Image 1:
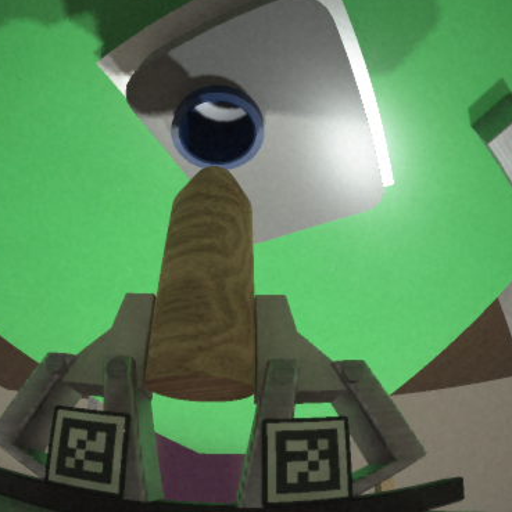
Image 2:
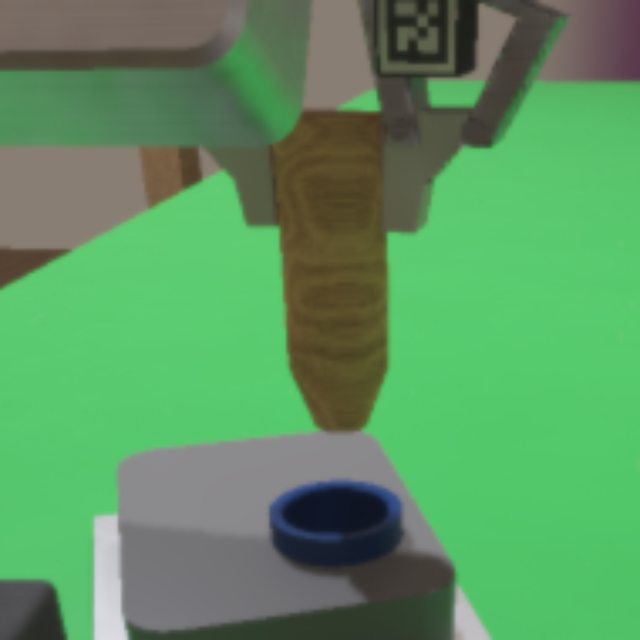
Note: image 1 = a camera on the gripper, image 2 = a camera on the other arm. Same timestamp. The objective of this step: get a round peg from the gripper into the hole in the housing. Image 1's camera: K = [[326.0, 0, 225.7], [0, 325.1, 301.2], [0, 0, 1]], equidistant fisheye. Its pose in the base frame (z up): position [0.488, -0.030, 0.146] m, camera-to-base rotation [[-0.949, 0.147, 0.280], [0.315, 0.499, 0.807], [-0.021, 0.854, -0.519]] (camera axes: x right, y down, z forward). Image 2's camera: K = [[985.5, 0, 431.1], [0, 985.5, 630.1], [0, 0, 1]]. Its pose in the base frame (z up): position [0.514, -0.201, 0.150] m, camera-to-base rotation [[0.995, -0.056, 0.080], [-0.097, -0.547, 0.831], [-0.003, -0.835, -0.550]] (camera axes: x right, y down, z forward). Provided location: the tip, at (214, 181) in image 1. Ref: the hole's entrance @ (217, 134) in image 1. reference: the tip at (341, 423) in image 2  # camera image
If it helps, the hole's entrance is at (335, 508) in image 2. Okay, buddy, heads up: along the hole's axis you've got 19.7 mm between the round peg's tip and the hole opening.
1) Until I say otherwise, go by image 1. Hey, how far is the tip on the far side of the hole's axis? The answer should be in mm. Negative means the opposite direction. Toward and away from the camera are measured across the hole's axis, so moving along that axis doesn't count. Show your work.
Image 1: tip at (214, 181), hole at (217, 134)
Image 2: tip at (341, 423), hole at (335, 508)
Let g be the gap along the axis, d the offset away from image 1's camera, and s the offset to the right in image 1
s ≈ 0.4 mm
In image 1 it looks 16.0 mm out along the axis: 0.49 g + 0.87 d = 16.0
In image 2 it looks 20.7 mm out along the axis: 0.9 g + 0.4 d + 0.18 s = 20.7
Solving: g = 19.7 mm, d = 7.3 mm
Final answer: 7.3

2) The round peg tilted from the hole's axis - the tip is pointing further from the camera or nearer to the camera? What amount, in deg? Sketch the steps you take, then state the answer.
If it were straight, the round peg would be seen about 38° from end-on
It's seen about 39° from end-on
Its rear end leans 39 - 38 = 1° further from the camera, so its tip points nearer to the camera
Final answer: Nearer, 1 degree

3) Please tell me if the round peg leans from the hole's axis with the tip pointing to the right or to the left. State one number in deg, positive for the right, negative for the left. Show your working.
Tip at (214, 181)
50 mm back along its center line: (204, 317)
If it were straight, that would be at (205, 314)
The difference has a component of 0.7 px to the left
At about 4.22 px/mm, that's 0.7 / 4.22 = 0.2 mm
Its rear end leans asin(0.2 / 50) = 0° that way
Final answer: 0

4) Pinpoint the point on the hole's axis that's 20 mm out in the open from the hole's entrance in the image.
(214, 164)

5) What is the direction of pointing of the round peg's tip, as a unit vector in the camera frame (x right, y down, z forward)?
[0.03, -0.87, 0.49]

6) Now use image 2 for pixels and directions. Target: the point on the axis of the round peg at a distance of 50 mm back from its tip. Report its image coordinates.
(332, 205)

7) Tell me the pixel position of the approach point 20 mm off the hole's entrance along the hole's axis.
(331, 433)

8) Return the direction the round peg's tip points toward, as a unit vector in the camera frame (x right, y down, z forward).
[-0.01, 0.85, 0.53]

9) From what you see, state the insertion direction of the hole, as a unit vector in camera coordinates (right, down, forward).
[0.00, 0.84, 0.55]

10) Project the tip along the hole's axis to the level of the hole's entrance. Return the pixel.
(345, 496)

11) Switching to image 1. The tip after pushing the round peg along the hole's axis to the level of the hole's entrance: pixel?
(216, 150)
